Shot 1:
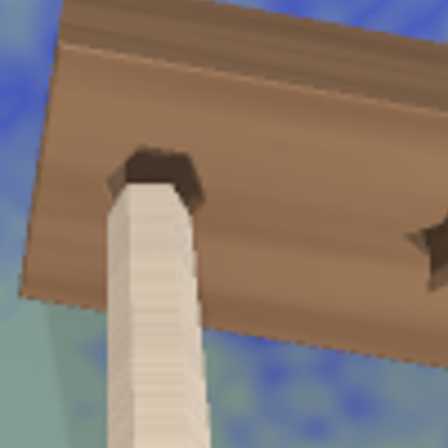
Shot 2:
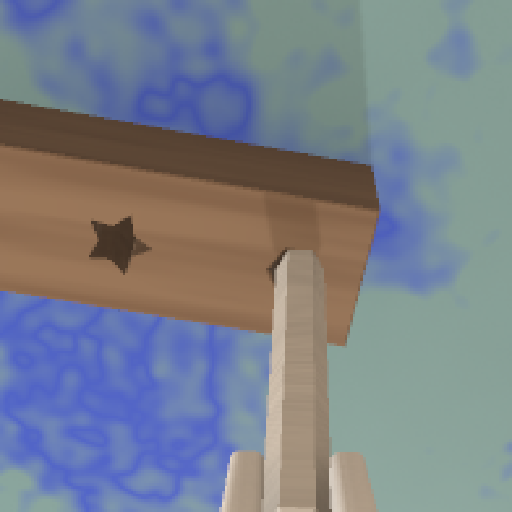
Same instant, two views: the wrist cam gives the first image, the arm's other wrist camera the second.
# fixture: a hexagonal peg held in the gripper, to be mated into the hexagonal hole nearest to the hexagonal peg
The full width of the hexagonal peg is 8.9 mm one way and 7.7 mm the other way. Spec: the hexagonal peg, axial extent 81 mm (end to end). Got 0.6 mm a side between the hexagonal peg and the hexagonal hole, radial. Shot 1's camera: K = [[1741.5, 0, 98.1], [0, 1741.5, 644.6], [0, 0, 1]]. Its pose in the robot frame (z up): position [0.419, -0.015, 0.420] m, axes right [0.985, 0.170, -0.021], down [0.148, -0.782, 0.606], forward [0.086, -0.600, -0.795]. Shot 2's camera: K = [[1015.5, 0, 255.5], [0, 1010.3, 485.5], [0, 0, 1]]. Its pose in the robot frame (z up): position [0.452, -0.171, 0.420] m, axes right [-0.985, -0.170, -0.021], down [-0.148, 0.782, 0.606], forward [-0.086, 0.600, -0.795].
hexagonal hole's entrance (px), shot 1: (155, 193)
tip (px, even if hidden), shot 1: (148, 214)
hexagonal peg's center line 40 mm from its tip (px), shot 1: (157, 411)
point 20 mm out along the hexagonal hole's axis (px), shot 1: (156, 275)
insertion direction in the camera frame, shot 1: [0.02, -0.61, 0.80]
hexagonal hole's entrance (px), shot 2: (295, 273)
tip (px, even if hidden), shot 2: (300, 268)
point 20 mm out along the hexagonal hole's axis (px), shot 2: (297, 324)
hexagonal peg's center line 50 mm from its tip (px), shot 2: (298, 406)
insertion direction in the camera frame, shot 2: [0.02, -0.61, 0.80]
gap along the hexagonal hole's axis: 1.4 mm
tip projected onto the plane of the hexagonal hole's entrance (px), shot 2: (299, 264)
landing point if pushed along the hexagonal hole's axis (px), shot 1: (148, 209)

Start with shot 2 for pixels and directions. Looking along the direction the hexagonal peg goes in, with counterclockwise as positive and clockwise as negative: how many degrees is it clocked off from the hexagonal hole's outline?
10°

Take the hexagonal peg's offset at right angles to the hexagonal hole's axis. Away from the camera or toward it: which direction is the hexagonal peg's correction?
Away from the camera.

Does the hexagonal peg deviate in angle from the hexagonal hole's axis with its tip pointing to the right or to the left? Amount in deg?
right, 1°

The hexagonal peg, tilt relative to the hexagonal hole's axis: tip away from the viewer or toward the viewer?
away

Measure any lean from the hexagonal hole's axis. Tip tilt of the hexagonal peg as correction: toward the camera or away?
As correction, the tip should be tilted 2° toward the camera.

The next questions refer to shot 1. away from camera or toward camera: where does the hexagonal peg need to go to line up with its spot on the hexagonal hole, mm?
toward camera, 1.8 mm

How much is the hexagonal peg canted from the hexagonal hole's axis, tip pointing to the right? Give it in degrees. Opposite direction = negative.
-1
